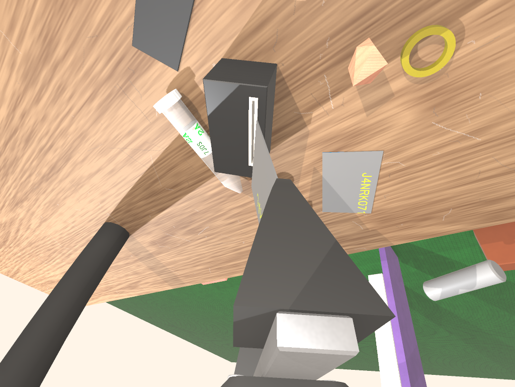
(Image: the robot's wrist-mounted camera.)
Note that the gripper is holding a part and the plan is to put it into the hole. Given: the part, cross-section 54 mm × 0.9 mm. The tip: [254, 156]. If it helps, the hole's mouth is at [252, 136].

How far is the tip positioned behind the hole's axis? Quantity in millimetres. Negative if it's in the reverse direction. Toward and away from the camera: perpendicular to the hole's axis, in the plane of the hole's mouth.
2
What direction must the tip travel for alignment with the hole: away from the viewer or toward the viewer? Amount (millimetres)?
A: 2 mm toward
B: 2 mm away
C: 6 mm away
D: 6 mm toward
A
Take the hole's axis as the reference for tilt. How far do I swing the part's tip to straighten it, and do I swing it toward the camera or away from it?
11.5°, toward the camera
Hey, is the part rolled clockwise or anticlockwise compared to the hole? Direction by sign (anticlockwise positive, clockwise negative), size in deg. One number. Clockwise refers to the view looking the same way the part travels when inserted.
-2.7
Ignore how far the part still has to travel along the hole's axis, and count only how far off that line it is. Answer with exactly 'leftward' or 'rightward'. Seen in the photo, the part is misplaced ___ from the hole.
rightward
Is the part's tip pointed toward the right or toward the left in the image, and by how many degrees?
Toward the left, 16.9°
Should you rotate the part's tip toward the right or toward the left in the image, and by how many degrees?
Toward the right, 16.9°
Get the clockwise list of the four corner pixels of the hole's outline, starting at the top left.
[251, 102], [254, 102], [253, 163], [251, 163]
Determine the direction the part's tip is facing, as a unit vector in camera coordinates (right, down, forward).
[-0.15, -0.63, 0.76]
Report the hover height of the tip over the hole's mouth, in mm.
19 mm
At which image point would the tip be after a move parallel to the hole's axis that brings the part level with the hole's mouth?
[259, 141]
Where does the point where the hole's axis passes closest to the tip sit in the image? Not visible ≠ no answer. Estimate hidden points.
[246, 150]
